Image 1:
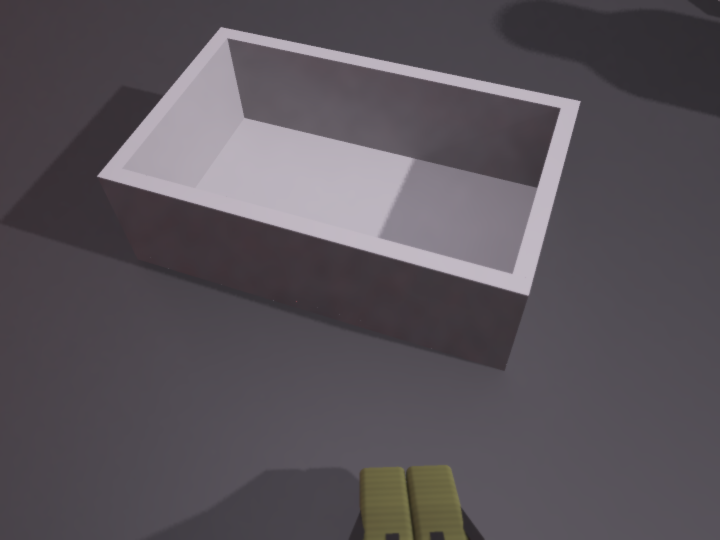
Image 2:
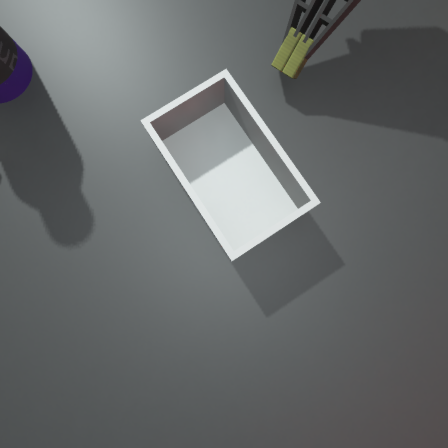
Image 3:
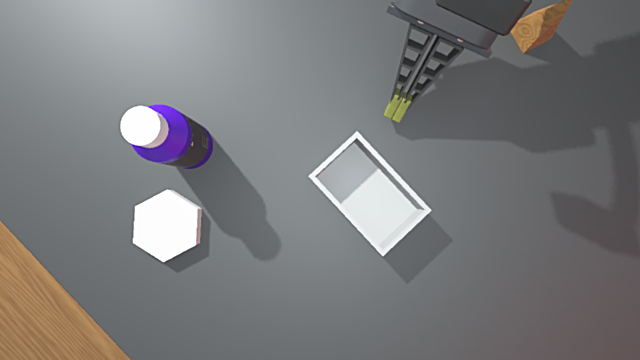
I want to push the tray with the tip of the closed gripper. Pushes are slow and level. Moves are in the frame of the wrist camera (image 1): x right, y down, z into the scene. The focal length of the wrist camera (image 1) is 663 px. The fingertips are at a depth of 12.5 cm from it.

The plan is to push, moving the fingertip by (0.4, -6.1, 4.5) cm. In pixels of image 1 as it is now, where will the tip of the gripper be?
(407, 209)

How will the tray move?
It slides, and turns counterclockwise by about 30° (seen from above).

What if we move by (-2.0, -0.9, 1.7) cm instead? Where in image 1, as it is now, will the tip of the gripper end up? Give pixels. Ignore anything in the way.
(309, 439)
